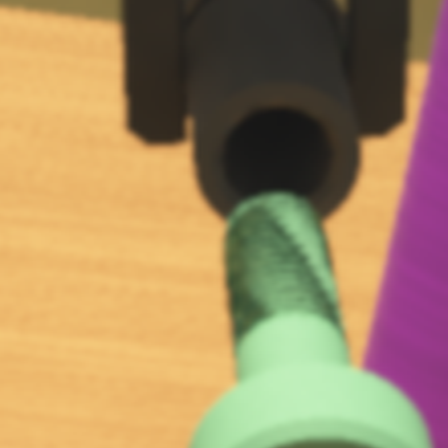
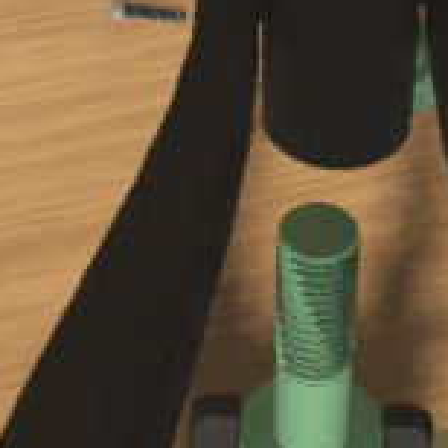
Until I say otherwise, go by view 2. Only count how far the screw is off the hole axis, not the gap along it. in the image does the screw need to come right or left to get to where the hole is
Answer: right

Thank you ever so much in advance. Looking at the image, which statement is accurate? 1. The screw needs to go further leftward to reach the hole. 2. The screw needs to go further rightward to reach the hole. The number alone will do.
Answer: 2
